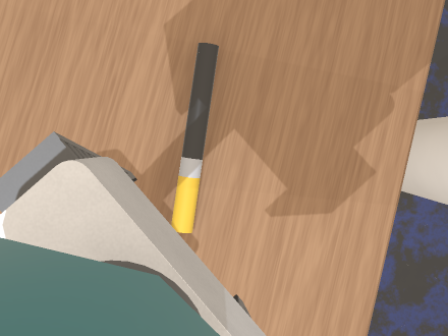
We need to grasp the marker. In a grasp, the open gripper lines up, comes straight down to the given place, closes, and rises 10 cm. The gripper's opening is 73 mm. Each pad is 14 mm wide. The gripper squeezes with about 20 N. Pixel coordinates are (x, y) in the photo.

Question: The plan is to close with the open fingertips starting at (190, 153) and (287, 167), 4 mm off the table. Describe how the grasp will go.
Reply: A finger hits the marker on the way in.
